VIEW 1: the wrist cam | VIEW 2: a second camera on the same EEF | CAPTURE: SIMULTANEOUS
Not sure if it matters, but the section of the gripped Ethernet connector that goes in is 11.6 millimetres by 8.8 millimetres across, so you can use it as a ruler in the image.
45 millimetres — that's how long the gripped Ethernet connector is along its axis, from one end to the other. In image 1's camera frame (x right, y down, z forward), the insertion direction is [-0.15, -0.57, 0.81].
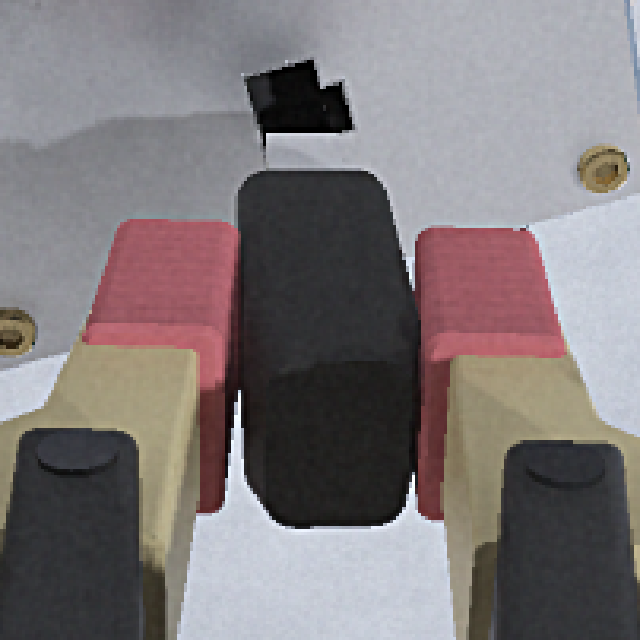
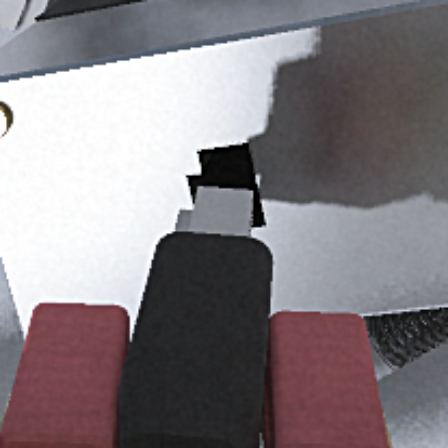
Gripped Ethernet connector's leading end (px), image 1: x=300, y=190
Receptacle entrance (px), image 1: x=293, y=120
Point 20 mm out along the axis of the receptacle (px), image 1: x=320, y=221
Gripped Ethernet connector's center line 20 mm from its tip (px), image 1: x=314, y=286
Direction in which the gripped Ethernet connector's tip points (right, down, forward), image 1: [-0.09, -0.48, 0.87]
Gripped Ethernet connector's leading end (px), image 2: x=223, y=229
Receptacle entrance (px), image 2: x=231, y=188
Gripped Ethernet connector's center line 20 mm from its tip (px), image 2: x=208, y=325
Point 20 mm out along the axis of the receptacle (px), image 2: x=207, y=251
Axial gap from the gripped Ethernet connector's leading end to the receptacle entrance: 1.38 cm
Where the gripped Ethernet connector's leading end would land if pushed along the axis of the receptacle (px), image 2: x=239, y=187
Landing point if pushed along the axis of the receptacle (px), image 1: x=282, y=123
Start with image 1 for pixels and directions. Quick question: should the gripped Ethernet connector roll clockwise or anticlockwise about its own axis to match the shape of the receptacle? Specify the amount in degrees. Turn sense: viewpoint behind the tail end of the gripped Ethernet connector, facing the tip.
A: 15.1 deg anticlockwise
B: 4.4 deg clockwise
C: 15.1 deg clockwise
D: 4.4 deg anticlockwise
A
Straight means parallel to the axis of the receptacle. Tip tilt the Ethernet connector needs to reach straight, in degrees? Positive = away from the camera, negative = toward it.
-7.1°
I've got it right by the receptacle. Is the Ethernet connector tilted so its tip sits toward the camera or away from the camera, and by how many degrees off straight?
Tip away from the camera, 7.1°
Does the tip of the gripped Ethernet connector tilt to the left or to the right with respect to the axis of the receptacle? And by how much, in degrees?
2.4 deg right
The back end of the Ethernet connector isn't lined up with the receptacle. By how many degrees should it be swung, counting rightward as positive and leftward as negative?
+2.4°
